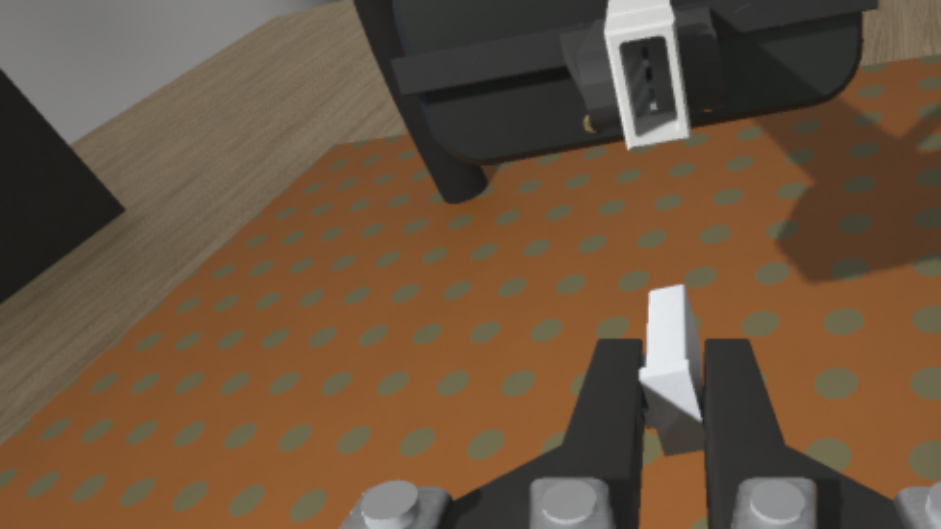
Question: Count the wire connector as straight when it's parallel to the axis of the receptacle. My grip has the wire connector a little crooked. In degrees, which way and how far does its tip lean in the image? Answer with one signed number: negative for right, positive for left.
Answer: -3°
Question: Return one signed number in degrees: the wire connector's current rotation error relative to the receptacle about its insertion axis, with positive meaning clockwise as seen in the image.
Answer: -4
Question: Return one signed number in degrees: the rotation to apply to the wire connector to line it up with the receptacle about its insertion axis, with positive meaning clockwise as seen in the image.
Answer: 4
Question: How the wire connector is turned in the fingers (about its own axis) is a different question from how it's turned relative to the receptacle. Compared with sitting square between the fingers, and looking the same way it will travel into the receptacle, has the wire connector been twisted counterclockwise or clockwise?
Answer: counterclockwise
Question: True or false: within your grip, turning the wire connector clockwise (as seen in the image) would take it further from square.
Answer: False
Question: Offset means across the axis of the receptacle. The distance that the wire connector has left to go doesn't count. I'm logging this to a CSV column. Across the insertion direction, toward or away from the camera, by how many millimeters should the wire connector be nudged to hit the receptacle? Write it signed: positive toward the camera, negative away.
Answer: 31.1
